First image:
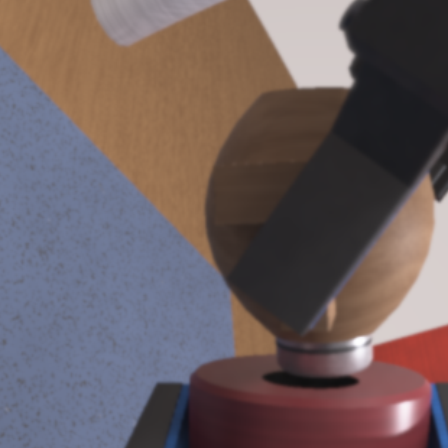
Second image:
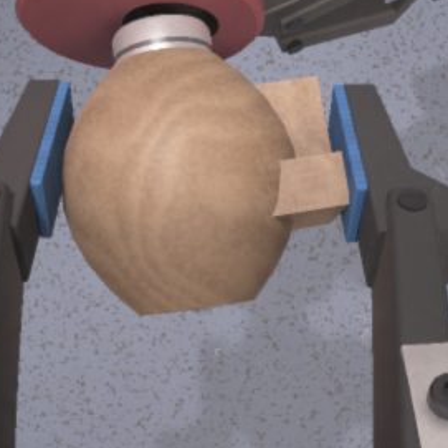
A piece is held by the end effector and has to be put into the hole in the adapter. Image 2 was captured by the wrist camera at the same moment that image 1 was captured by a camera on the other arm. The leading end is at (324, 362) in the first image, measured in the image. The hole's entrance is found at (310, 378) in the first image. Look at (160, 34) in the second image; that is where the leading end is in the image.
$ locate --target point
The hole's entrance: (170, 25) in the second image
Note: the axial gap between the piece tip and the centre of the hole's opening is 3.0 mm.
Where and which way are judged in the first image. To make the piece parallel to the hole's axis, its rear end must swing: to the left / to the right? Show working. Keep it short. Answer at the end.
Leading end at (324, 362)
50 mm back along its center line: (315, 93)
If it were straight, that would be at (336, 100)
The difference has a component of 20.6 px to the left
At about 5.49 px/mm, that's 20.6 / 5.49 = 3.8 mm
Its rear end leans asin(3.8 / 50) = 4° that way, so its leading end points to the right
So: right
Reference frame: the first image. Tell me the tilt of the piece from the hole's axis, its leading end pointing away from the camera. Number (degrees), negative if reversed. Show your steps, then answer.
If it were straight, the piece would be seen about 80° from end-on
It's seen about 72° from end-on
Its rear end leans 80 - 72 = 8° nearer to the camera, so its leading end points further from the camera
So: 8
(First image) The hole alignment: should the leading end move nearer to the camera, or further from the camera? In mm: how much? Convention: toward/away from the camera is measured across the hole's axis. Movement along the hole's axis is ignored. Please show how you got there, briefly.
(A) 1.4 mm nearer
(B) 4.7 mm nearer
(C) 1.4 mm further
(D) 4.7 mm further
The first image: leading end at (324, 362), hole at (310, 378)
The second image: leading end at (160, 34), hole at (170, 25)
Let g be the gap along the axis, d the offset away from the first image's camera, and s the offset to the right in the first image
s ≈ 2.5 mm
In the first image it looks 3.2 mm out along the axis: 0.98 g + 0.19 d = 3.2
In the second image it looks -1.8 mm across the axis (right is positive): -0.98 d - 0.18 s = -1.8
Solving: g = 3.0 mm, d = 1.4 mm
So: A
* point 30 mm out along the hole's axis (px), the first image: (317, 218)
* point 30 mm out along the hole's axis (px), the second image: (165, 179)
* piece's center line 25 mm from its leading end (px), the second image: (177, 165)
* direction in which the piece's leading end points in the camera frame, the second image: [-0.14, -0.93, 0.34]
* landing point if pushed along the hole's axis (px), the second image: (161, 19)
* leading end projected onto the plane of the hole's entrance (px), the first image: (323, 377)
